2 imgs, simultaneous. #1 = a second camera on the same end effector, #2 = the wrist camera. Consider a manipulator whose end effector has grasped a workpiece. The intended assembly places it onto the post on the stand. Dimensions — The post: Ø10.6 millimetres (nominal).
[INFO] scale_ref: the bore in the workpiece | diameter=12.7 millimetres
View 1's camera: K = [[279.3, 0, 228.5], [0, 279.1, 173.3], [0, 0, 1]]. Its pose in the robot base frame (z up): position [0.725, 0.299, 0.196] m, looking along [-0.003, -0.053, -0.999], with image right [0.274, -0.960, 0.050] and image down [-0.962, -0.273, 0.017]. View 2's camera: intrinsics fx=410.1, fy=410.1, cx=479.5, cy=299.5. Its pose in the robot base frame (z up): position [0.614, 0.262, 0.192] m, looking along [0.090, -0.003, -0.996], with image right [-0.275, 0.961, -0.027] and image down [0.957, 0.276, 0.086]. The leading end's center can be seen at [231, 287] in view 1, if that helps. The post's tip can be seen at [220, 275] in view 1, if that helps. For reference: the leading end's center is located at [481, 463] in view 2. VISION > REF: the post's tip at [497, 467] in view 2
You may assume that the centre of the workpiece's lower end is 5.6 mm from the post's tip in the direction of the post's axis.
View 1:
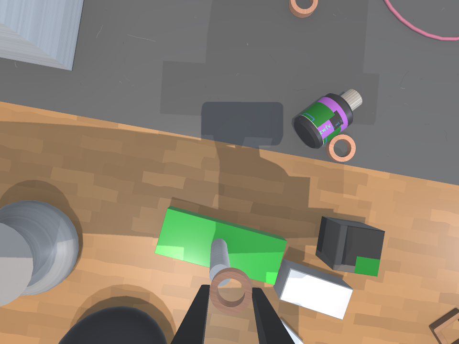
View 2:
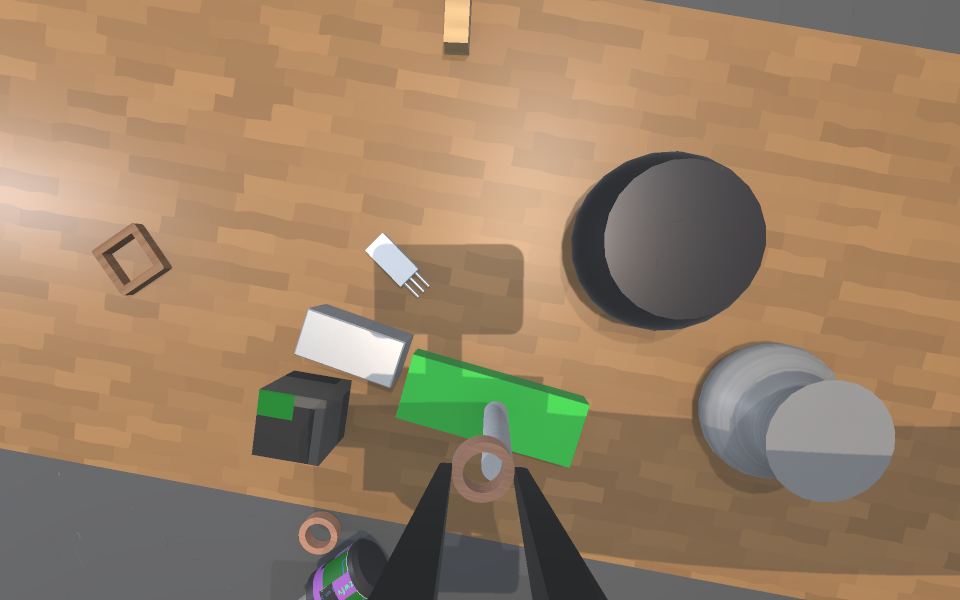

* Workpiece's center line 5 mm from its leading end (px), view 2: [483, 472]
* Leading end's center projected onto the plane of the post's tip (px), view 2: [482, 455]
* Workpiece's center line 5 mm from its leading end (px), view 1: [230, 292]

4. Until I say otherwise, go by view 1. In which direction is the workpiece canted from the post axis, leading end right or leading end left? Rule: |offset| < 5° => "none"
Right
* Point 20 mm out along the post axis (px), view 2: [498, 502]

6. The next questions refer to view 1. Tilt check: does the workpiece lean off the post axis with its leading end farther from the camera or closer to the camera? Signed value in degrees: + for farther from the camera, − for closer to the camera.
1
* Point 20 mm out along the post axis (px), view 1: [221, 293]

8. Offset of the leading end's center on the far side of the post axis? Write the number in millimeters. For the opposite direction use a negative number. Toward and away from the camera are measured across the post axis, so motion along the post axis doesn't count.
4.3

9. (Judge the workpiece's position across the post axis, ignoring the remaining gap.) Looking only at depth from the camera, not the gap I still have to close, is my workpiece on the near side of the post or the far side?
It's on the far side.
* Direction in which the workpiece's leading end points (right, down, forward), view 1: [0.08, -0.01, 1.00]
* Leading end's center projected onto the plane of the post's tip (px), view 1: [230, 282]

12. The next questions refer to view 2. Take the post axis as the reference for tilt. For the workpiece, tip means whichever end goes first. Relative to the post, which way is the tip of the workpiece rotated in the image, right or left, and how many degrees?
Left, 8 degrees

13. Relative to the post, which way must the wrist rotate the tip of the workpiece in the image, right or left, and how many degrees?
Right, 8 degrees
